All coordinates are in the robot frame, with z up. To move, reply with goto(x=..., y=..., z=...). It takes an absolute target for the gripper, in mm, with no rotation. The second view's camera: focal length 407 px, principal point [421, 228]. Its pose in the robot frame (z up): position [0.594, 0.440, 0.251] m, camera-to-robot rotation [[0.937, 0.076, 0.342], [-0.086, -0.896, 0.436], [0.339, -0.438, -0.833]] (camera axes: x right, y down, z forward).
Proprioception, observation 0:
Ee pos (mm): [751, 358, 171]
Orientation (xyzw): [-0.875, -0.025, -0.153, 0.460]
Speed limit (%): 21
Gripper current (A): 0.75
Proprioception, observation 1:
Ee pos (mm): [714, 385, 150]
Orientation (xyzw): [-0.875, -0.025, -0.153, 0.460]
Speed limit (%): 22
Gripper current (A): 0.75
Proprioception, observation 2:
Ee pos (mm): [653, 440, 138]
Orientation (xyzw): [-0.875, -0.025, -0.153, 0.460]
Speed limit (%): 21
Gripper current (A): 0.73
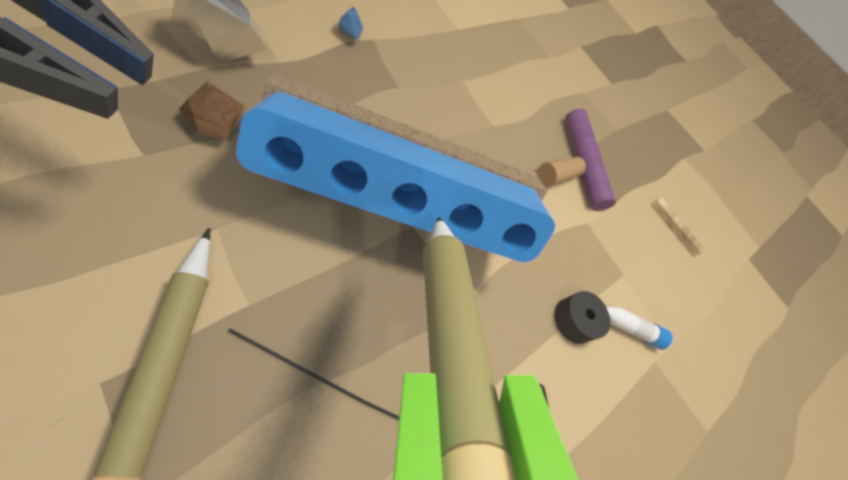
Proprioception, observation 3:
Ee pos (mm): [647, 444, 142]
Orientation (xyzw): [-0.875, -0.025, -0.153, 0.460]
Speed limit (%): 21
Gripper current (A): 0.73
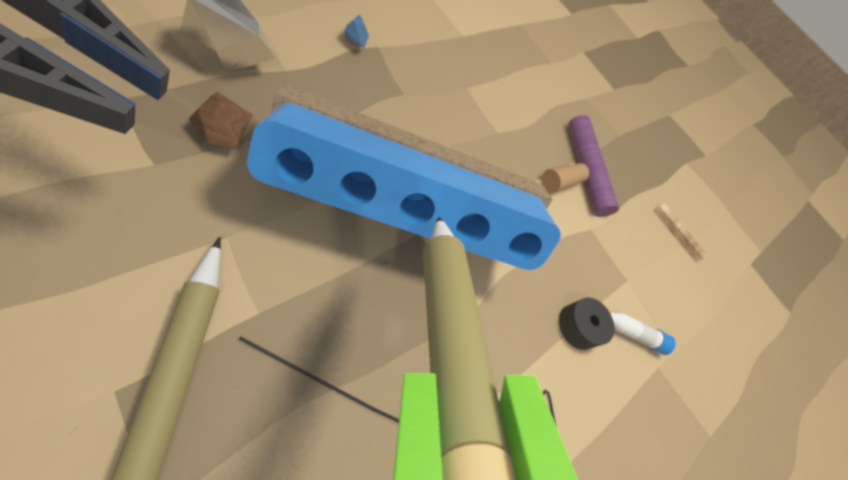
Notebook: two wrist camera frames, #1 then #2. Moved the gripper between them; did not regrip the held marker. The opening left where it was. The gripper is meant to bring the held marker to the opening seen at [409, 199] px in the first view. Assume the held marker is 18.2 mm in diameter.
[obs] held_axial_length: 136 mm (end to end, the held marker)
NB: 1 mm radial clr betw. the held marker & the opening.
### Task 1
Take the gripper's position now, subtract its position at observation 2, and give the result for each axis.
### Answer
[-6, 4, 4]
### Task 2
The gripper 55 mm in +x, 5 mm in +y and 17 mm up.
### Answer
goto(x=702, y=449, z=159)
